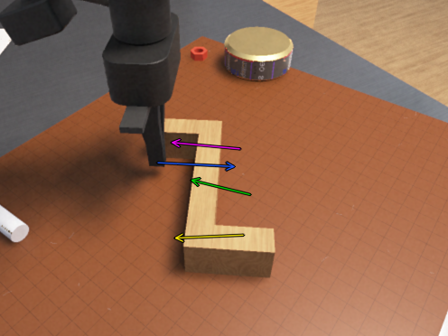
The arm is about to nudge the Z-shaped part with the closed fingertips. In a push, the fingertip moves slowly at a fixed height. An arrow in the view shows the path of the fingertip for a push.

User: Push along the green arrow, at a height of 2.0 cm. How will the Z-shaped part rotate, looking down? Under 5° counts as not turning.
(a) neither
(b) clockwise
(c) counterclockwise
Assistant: a
